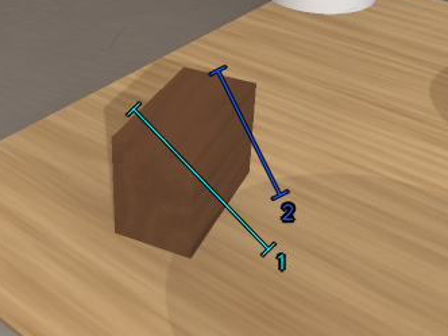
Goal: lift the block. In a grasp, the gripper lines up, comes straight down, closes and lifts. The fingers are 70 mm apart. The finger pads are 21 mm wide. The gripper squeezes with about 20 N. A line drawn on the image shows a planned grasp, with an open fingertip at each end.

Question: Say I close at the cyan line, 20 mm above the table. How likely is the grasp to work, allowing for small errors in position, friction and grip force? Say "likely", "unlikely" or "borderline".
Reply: likely
